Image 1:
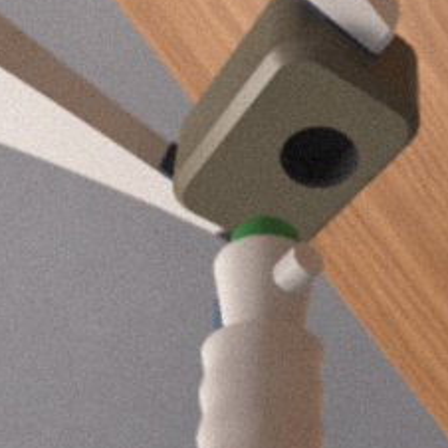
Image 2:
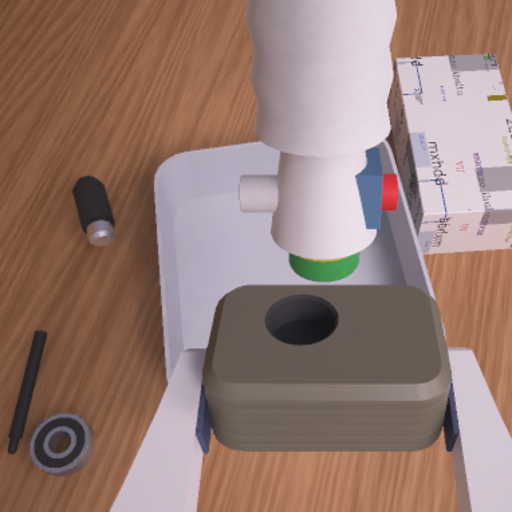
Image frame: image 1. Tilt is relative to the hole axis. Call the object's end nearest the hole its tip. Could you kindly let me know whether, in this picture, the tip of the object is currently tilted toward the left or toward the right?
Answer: The tip is tilted toward the left.
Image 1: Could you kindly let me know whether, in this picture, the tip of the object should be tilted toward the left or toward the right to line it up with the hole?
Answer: The tip should be tilted toward the right.
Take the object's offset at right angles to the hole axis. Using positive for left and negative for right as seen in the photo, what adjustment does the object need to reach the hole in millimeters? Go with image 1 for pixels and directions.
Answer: -8 mm
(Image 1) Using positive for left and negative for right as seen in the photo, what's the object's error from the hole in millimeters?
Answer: +8 mm
